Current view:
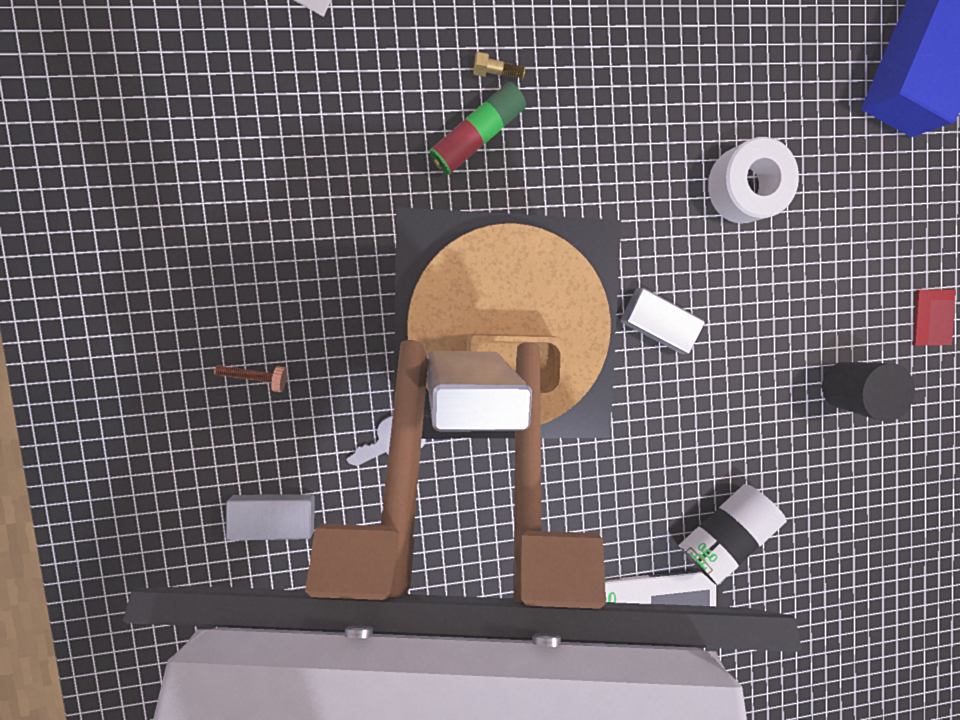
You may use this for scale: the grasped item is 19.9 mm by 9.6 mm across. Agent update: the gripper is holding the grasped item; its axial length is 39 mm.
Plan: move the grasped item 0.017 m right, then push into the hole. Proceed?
Not yet. Swing the grasped item's tail end 6 degrees toward the top of the picture, pivoting on its tip. Then make that move, and slide it straight in.
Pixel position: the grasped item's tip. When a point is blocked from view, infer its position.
(463, 367)
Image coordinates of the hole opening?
(518, 367)
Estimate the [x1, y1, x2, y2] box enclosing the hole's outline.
[475, 340, 561, 393]
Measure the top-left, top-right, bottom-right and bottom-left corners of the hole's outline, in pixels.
(476, 340), (561, 342), (559, 393), (475, 392)
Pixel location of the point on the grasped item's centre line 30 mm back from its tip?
(477, 397)
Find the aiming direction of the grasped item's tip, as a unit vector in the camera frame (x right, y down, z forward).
[-0.14, -0.19, 0.97]
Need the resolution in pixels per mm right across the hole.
3.3
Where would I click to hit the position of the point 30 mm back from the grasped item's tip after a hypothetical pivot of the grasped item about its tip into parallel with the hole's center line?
(476, 383)
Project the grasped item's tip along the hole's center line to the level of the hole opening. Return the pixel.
(461, 364)
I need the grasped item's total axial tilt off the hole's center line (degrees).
6 degrees
